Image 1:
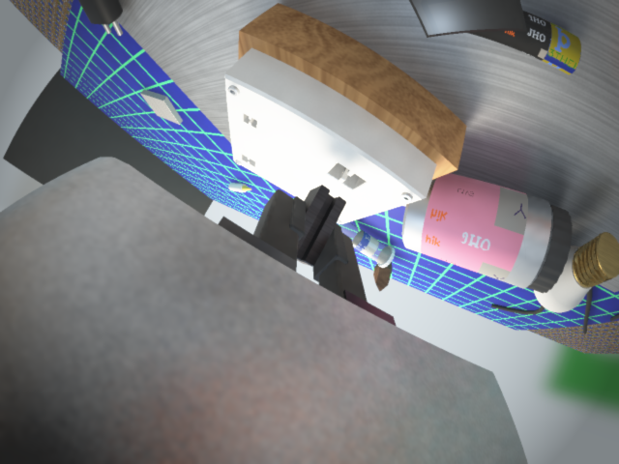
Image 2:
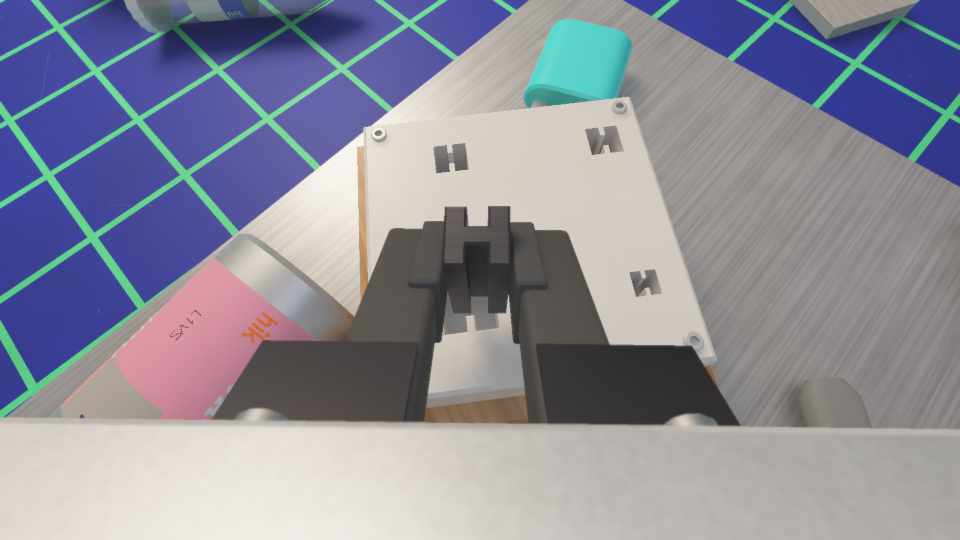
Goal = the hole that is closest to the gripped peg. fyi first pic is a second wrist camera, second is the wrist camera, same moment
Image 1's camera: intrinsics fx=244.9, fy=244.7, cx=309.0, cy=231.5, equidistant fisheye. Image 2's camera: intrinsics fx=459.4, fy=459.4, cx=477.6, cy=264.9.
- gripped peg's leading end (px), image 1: (328, 195)
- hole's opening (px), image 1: (345, 177)
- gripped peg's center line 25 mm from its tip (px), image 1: (300, 246)
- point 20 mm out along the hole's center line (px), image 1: (325, 215)
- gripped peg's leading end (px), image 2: (479, 289)
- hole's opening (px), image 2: (468, 305)
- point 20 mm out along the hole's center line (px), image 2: (465, 278)
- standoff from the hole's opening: 11.6 mm
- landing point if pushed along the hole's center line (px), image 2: (480, 303)
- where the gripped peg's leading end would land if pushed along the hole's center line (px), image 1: (339, 173)
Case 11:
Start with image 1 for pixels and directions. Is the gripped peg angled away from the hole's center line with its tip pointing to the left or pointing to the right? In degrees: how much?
0°
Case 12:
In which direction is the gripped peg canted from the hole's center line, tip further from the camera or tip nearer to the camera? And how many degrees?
0°
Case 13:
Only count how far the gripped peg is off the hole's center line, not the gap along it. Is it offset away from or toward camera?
Toward
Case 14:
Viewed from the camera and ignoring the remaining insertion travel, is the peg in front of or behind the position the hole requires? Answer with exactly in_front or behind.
in_front
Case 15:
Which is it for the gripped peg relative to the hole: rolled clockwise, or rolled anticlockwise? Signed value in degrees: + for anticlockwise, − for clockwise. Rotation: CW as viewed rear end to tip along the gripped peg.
-8
